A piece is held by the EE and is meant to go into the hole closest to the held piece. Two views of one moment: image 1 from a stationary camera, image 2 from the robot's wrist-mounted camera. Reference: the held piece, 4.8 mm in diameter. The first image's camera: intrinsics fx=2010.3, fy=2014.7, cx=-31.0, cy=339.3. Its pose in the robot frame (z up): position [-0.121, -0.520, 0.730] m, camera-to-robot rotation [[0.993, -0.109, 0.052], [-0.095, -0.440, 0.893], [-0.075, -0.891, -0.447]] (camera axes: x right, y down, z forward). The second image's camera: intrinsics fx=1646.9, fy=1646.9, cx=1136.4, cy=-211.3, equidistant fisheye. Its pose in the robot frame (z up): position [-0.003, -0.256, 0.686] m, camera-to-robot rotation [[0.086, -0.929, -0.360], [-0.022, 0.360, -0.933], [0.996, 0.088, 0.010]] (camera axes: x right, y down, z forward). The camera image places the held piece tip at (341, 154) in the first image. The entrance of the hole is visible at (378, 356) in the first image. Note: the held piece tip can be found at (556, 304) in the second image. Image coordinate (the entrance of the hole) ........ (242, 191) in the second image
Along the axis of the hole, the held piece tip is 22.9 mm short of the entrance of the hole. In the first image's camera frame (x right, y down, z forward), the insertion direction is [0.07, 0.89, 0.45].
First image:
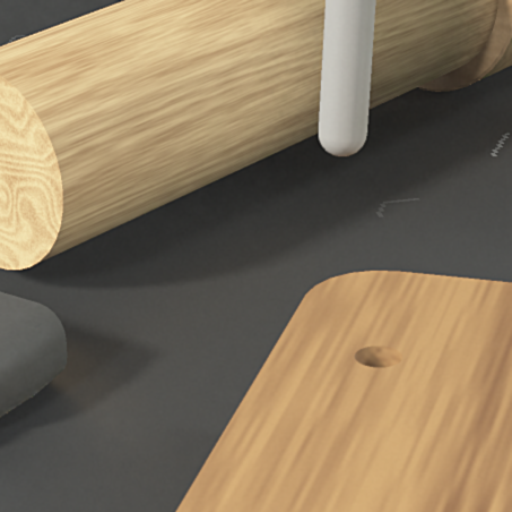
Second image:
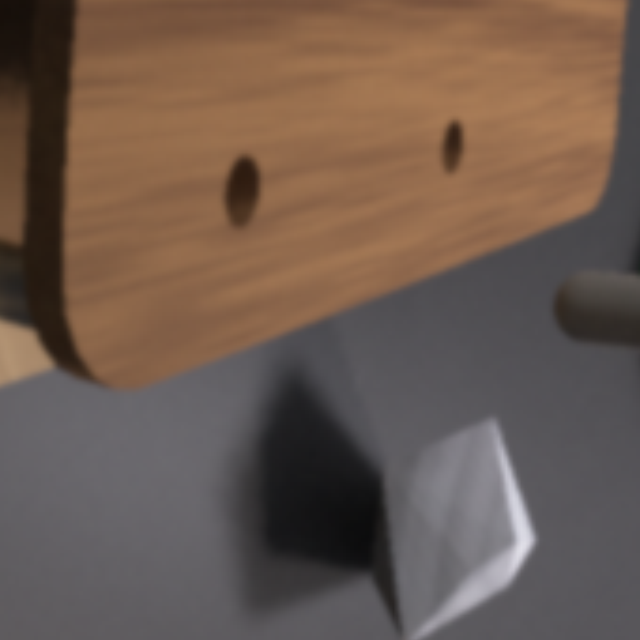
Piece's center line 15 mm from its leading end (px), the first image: (350, 10)
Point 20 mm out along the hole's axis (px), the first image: (381, 180)
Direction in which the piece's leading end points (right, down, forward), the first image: [0.03, 0.89, 0.46]
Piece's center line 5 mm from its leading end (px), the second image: (630, 312)
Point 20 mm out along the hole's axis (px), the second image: (512, 240)
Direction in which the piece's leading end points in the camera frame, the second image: [-1.00, -0.04, 0.00]
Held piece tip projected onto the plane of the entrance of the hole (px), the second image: (246, 247)
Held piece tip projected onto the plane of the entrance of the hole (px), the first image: (339, 356)

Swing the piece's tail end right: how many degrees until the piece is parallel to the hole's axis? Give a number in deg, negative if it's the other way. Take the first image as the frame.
-3

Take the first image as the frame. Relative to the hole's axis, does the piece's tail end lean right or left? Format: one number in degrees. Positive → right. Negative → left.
3

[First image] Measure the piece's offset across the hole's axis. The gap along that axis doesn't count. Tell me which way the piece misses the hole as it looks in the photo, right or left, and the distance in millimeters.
Left, 4.0 millimeters

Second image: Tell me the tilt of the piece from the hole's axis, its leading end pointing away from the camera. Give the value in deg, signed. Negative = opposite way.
1

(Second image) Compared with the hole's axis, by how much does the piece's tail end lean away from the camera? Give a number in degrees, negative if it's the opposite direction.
-1
